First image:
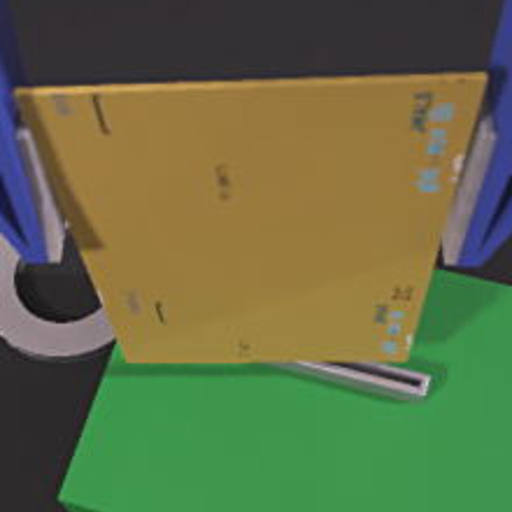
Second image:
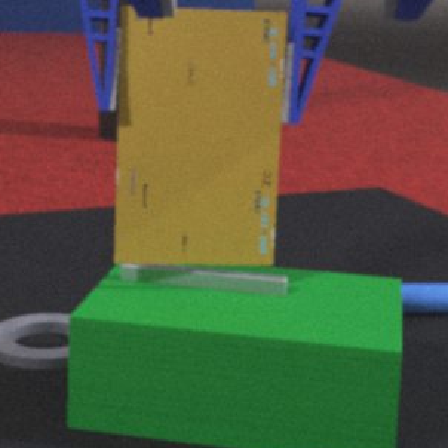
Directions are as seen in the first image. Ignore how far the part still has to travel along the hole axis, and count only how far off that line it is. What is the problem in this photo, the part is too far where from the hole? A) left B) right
A
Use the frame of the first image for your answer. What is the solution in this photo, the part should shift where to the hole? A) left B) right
B
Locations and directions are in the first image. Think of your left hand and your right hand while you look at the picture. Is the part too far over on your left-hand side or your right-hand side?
It's too far over on the left-hand side.
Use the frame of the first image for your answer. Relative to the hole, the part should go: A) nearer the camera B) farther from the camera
B
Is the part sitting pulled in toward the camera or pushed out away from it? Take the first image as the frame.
Pulled in toward the camera, 3.9 mm.
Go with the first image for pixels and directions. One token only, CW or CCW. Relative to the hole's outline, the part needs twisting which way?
CW
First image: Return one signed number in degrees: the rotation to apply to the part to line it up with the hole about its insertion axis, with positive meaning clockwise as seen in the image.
16.1
